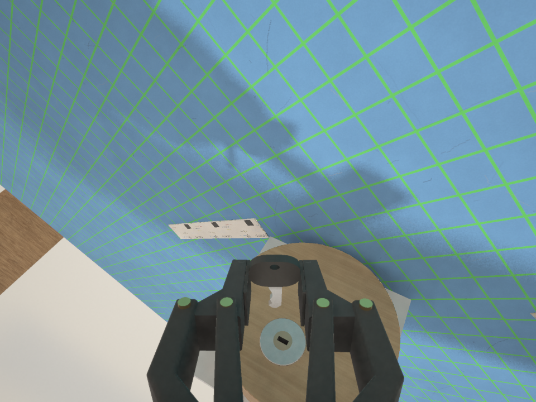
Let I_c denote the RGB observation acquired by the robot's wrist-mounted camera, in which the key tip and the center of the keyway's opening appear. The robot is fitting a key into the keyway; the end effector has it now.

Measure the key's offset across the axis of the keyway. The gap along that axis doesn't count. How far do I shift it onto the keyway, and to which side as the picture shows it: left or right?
6 mm to the right
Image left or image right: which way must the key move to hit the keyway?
Image right
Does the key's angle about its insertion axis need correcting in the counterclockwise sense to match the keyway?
No.
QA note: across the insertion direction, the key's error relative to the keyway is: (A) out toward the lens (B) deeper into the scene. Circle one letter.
A
